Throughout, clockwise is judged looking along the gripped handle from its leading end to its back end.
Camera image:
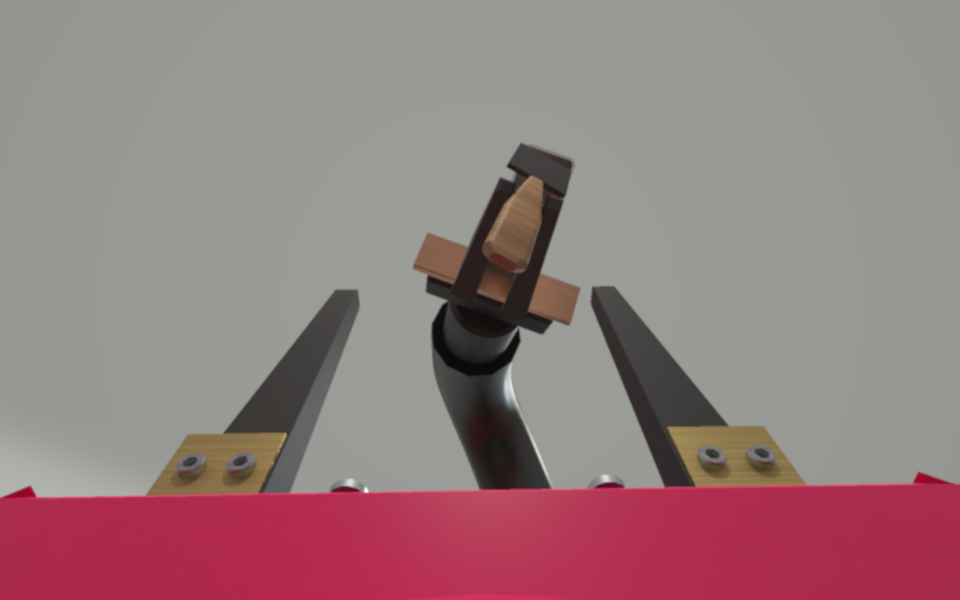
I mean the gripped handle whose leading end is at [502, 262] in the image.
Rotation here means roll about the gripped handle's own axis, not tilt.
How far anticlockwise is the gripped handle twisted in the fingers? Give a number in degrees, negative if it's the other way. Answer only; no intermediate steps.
-9
